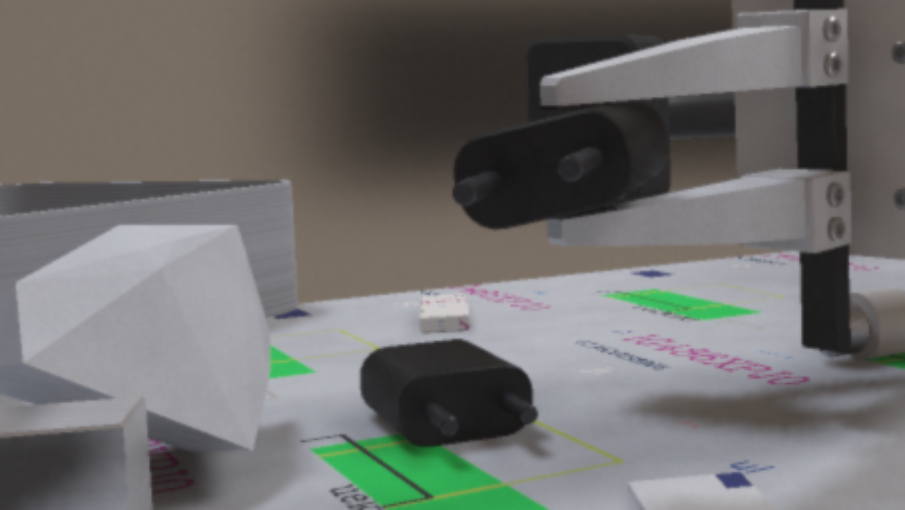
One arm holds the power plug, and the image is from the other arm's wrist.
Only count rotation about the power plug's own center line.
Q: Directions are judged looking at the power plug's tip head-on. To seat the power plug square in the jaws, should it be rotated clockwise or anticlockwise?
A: clockwise
